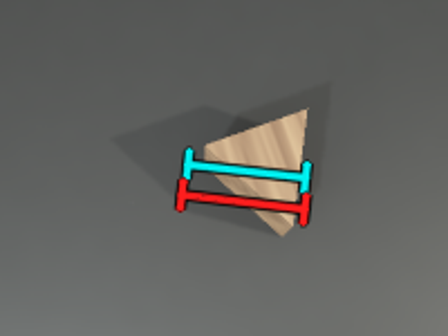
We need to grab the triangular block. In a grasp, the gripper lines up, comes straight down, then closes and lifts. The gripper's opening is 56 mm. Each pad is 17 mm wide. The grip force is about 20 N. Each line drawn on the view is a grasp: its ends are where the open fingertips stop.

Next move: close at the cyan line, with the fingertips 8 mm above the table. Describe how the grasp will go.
It's held firmly, and lifts cleanly.
